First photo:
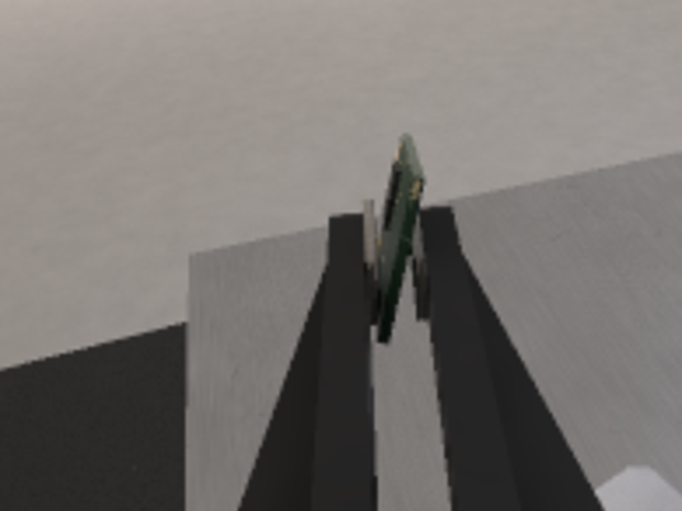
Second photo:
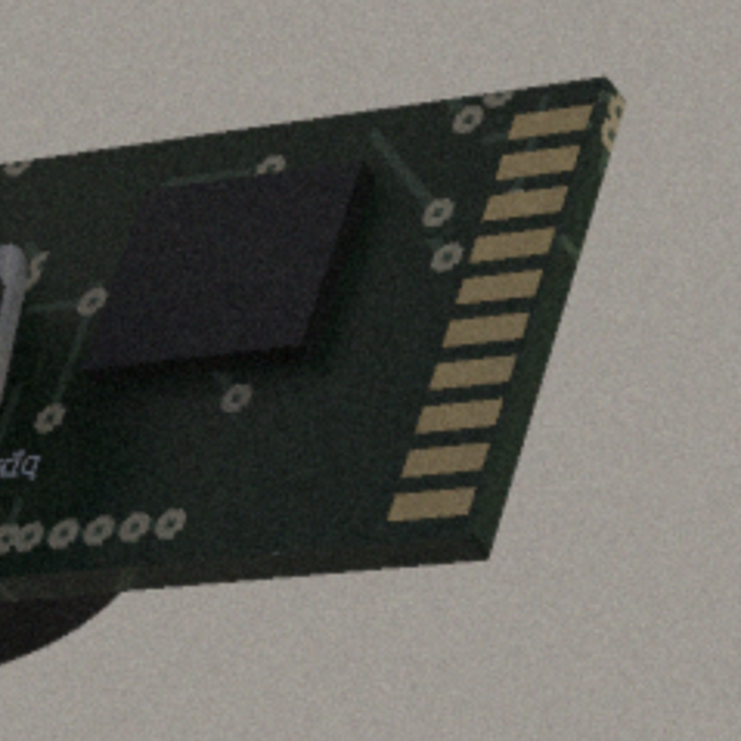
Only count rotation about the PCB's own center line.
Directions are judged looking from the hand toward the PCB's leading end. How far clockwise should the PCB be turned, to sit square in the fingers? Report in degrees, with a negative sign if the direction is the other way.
-17
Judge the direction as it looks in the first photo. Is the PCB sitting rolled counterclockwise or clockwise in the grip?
clockwise
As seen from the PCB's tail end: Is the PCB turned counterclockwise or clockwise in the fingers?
clockwise
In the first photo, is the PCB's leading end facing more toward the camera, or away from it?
away
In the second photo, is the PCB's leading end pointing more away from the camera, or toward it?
toward
